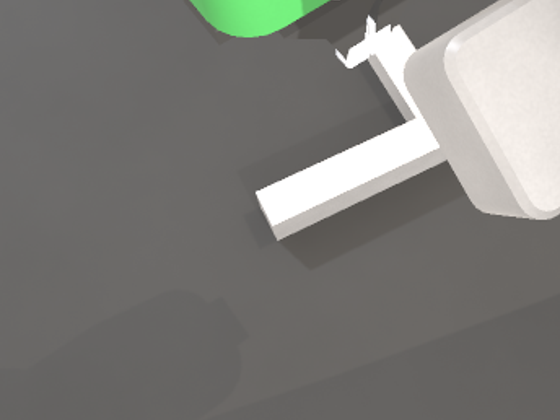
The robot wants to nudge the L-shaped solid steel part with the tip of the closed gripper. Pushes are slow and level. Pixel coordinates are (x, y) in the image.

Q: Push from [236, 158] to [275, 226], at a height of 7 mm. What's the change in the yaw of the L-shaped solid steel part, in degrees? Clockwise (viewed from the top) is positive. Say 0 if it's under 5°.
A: -13
